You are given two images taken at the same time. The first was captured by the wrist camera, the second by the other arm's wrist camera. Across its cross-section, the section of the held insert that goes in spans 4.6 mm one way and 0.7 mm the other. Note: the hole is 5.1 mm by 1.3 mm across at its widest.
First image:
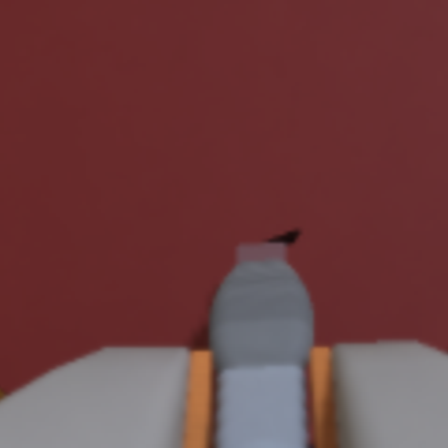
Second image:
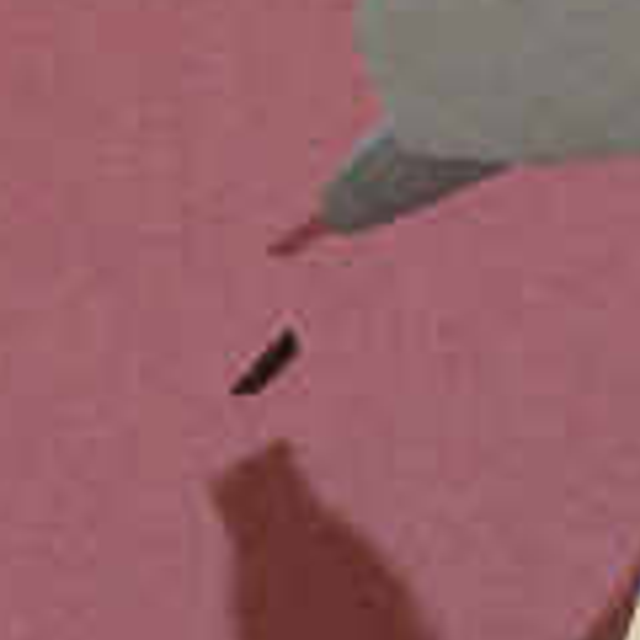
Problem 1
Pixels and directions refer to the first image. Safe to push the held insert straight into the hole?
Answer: Not yet. Swing the held insert's back end 9° left and 29° up in the image, pivoting on its leading end. Roll it 18° counterclockwise, as seen from its back end. Move the held insert 0.12 cm up in the image. Then push it straight in.

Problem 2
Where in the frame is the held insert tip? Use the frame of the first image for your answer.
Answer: [261, 247]

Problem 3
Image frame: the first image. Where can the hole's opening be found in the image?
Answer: [278, 242]

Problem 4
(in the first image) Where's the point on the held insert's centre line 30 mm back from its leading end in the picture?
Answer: [261, 411]

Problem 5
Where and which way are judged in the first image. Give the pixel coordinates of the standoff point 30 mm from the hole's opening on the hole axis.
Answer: [214, 214]

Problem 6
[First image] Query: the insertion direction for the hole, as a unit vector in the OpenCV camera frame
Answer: [0.18, 0.31, 0.93]

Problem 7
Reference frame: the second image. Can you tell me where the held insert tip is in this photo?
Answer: [304, 241]

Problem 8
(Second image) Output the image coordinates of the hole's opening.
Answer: [268, 366]

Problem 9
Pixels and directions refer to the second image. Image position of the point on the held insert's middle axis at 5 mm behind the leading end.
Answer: [362, 203]

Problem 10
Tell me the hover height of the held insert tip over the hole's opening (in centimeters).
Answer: 0.98 cm

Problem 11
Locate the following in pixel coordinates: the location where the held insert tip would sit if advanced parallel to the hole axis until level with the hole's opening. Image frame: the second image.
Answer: [284, 382]

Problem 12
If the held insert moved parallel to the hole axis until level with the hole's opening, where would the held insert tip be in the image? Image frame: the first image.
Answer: [279, 254]
